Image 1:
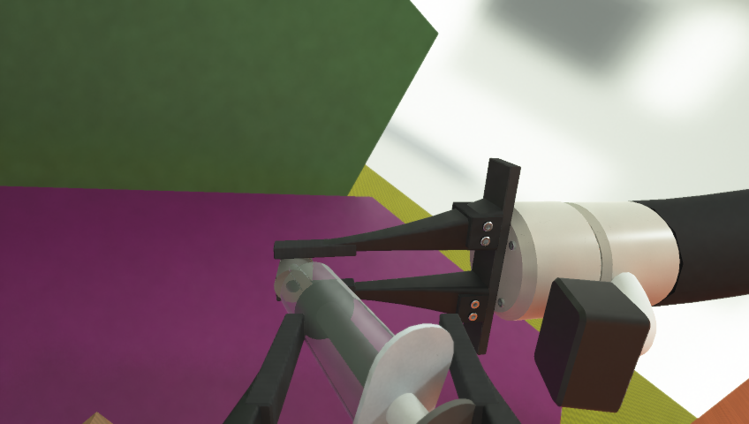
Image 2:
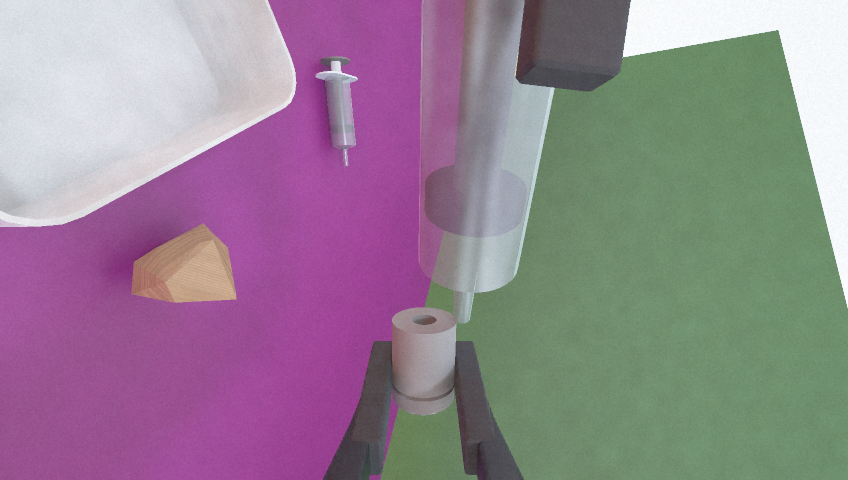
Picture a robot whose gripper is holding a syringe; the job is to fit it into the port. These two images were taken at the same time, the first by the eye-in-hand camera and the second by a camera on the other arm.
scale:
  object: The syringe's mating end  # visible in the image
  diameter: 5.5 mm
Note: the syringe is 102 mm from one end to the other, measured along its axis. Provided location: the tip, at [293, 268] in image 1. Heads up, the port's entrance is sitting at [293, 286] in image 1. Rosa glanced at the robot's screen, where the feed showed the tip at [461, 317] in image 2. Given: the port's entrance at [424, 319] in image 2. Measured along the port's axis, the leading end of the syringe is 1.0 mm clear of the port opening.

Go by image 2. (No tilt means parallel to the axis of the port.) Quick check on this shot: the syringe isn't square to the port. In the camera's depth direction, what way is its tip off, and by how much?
Away from the camera, 23°
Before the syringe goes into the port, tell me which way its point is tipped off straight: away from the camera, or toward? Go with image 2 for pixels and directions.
Away
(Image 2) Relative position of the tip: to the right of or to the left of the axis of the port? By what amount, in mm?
10 mm right
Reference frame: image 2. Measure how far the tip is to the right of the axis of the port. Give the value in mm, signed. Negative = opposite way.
10
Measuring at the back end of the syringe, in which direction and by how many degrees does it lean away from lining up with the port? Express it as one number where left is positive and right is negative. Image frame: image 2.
-2°
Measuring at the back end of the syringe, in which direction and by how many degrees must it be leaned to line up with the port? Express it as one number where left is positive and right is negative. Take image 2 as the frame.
+2°
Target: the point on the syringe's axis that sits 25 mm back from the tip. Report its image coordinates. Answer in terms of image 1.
[313, 294]
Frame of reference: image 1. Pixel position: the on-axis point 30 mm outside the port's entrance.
[287, 326]
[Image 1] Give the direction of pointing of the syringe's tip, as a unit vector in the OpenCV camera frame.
[-0.51, -0.30, 0.81]
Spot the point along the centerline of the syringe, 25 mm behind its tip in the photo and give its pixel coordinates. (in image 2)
[469, 242]
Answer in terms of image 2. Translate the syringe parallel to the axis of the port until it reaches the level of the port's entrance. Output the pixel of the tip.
[461, 320]
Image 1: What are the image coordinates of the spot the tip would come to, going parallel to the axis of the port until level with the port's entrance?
[293, 267]
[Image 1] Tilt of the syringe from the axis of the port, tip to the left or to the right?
Left
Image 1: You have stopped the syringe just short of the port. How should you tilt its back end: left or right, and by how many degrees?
Left, 22°
